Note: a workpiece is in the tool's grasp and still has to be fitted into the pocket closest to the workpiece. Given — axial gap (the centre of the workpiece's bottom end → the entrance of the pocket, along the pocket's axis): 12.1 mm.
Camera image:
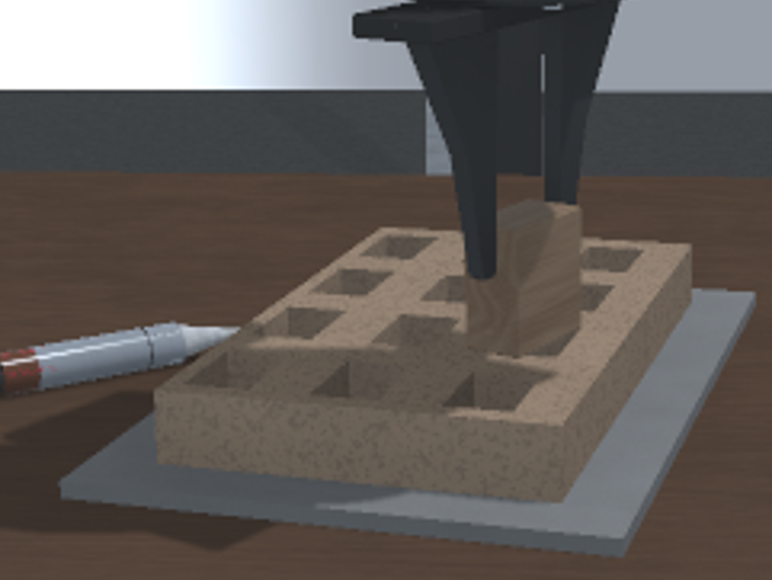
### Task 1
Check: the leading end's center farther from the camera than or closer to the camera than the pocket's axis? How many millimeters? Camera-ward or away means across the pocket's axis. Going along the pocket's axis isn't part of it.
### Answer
Unclear from this view: probably between 5.0 mm farther and 18.0 mm farther. I'd look again from closer, or from another side.
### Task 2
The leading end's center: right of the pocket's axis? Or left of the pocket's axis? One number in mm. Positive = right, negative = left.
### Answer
+8.6
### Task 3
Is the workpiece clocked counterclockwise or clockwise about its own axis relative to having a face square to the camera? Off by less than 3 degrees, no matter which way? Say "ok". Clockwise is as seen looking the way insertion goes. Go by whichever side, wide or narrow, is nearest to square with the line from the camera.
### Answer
clockwise
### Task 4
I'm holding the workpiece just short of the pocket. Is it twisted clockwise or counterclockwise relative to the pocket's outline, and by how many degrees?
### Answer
Clockwise, 19 degrees.
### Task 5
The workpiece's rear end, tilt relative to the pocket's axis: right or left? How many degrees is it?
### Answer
1 degree left
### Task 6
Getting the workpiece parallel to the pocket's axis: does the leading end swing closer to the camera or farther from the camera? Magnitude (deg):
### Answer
2 degrees closer
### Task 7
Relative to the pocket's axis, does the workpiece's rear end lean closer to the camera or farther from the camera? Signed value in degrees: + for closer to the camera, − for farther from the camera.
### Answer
+2
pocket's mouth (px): (492, 390)
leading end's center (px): (524, 339)
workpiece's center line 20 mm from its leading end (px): (523, 269)
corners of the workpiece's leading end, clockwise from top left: (469, 349), (530, 320), (578, 330), (518, 359)
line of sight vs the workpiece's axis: 72 degrees
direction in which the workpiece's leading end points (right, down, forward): [0.03, 0.97, 0.25]
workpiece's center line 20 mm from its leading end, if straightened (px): (524, 268)
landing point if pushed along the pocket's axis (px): (524, 381)
